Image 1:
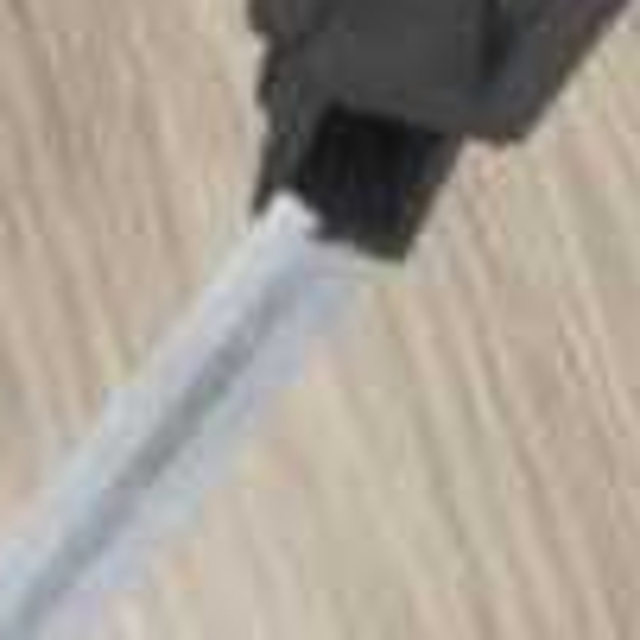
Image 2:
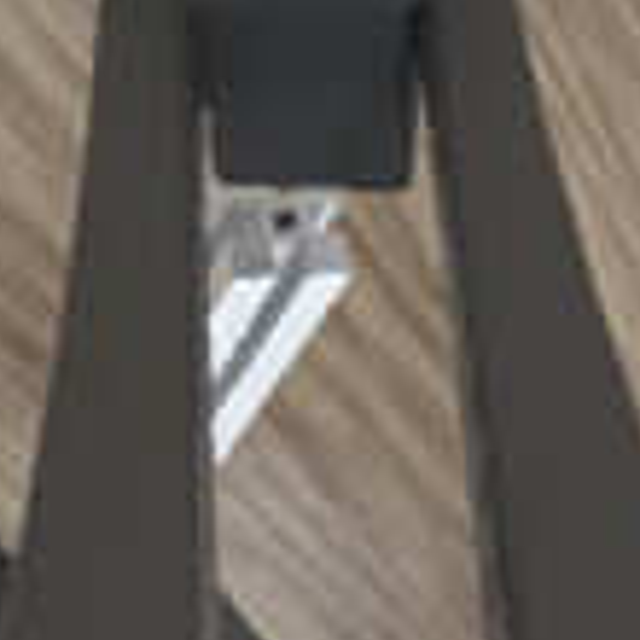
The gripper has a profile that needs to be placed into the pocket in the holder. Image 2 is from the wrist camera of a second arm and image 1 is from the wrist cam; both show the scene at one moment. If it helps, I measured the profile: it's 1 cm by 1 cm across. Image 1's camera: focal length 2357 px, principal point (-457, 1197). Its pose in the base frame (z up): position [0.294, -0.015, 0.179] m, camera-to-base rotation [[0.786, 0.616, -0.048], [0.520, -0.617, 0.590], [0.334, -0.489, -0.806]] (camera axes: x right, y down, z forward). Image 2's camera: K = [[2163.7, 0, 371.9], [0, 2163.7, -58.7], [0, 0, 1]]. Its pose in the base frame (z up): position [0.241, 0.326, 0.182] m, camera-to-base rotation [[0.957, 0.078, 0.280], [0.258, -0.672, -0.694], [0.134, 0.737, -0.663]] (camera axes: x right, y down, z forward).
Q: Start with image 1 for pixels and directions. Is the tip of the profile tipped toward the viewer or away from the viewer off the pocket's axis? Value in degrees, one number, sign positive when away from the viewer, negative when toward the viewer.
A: -5

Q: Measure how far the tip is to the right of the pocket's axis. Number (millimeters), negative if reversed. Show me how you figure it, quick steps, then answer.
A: Tip at (295, 271), pocket at (360, 170)
Gap along the axis ≈ 16.4 mm
Pushed straight in, it lands at (309, 172)
Its miss has a component of 50.5 px to the left
Scale that way ≈ 11.87 px/mm
Offset = 50.5 / 11.87 = 4.3 mm
So: -4.3

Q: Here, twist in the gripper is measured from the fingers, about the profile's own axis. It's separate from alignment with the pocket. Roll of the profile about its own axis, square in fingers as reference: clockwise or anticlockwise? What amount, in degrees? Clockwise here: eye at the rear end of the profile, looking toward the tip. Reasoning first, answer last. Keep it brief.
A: Across its tip, its midline runs from (249, 233) to (340, 309)
Square in the fingers, that would run from (241, 249) to (349, 294)
So it's rolled about 20° clockwise
So: 20° clockwise

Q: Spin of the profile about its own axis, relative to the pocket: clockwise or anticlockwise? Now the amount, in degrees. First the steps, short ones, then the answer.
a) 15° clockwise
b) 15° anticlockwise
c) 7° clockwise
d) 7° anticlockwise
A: Across its tip, its midline runs from (249, 233) to (340, 309)
Matched to the pocket, that would run from (242, 244) to (347, 298)
So it's rolled about 15° clockwise
So: a

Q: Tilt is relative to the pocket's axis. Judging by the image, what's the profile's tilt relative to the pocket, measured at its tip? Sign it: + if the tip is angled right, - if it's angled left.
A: 20°

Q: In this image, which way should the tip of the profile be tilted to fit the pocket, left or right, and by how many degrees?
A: Left, 20 degrees
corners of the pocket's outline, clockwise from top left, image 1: (327, 96), (445, 131), (391, 241), (278, 207)
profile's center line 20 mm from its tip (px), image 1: (186, 409)
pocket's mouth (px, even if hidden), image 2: (321, 113)
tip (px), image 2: (285, 219)
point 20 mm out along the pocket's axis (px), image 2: (333, 260)
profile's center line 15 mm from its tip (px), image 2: (245, 285)
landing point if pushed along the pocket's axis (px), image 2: (271, 96)

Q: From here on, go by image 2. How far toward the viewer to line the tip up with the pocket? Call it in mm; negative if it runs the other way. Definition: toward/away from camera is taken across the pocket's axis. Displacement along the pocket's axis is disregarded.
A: 2.1

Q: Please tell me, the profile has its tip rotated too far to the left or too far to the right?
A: Too far to the right.

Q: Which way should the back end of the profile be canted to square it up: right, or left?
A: It should be canted right.
